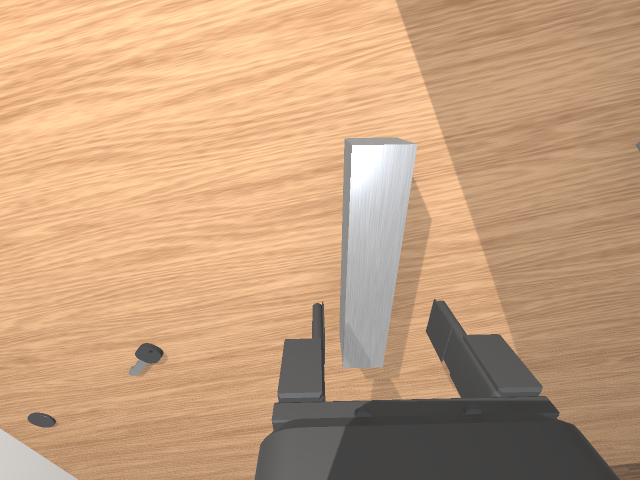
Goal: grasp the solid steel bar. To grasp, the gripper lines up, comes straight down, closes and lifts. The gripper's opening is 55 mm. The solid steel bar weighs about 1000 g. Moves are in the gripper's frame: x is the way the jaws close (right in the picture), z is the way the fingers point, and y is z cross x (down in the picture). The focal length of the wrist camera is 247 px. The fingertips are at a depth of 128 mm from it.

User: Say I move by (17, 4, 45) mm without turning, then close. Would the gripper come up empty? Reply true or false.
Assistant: true
